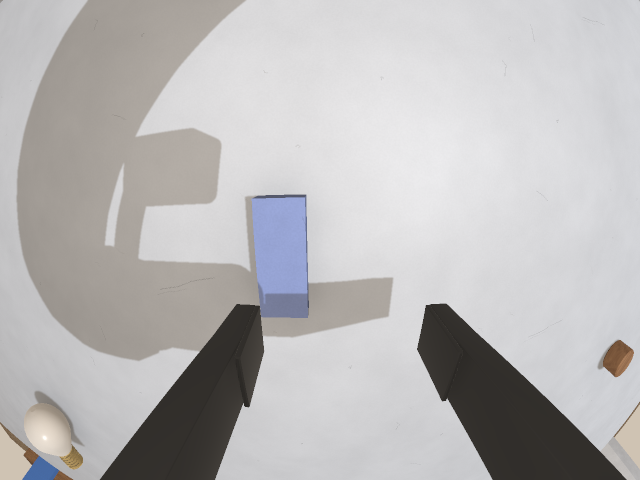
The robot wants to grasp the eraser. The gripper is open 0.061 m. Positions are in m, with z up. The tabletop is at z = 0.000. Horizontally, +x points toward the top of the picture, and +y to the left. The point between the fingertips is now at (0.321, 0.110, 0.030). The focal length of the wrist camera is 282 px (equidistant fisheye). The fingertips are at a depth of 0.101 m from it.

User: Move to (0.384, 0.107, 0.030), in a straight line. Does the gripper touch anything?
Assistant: No.
